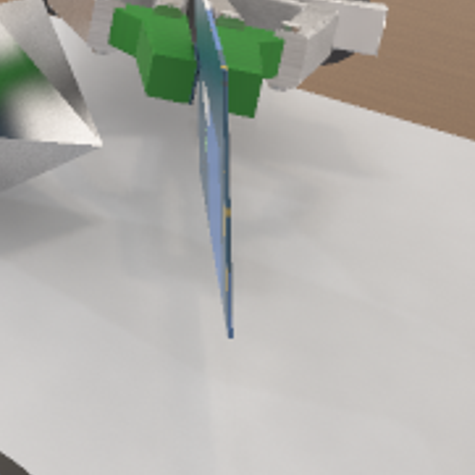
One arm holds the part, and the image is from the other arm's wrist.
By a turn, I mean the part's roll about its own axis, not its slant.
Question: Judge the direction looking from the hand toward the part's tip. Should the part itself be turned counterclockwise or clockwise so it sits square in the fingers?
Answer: Counterclockwise
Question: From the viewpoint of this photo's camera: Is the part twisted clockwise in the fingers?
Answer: No
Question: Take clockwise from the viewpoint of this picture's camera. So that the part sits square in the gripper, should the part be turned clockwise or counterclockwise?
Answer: Clockwise
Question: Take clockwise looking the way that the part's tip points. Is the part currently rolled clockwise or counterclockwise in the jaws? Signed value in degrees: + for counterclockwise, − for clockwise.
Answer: -11
